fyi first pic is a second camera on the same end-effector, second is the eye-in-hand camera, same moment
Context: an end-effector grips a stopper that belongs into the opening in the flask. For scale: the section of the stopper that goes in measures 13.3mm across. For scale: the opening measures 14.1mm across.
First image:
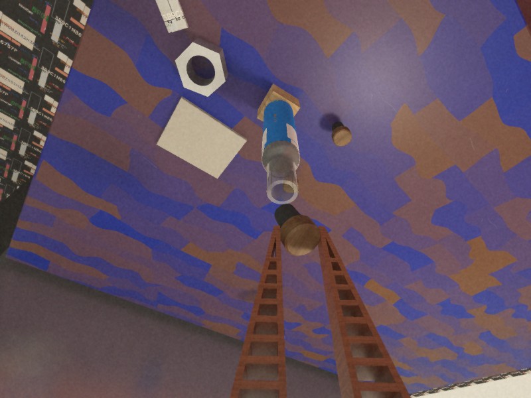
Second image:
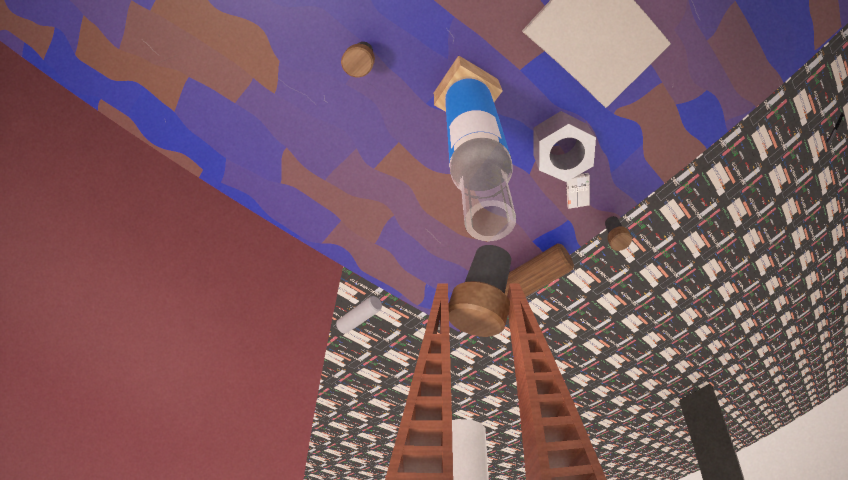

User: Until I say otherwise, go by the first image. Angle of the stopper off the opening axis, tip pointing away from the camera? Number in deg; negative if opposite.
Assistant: 10

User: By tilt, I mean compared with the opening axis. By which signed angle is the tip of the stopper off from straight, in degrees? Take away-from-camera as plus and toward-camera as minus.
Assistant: +10°

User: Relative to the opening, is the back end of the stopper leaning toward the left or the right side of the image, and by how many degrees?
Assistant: Toward the right side, 18 degrees

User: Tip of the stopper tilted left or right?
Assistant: Left

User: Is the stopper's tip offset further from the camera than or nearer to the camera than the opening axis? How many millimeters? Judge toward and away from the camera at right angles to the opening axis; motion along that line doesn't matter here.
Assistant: 0 mm
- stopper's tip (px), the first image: (284, 213)
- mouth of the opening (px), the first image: (282, 192)
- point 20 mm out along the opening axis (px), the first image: (283, 215)
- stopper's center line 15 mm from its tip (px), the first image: (295, 228)
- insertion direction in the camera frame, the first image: [0.02, -0.65, 0.76]
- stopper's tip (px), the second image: (493, 256)
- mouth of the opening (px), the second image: (490, 221)
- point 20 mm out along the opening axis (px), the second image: (496, 258)
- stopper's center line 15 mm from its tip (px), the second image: (482, 293)
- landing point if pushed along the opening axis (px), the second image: (488, 222)
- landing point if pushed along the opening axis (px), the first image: (283, 192)

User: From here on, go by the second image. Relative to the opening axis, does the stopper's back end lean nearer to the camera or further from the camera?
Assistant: further

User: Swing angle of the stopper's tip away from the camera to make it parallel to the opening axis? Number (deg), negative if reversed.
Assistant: 8

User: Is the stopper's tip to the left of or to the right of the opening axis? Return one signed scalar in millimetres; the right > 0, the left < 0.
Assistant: -1

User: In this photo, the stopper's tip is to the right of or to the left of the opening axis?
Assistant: left
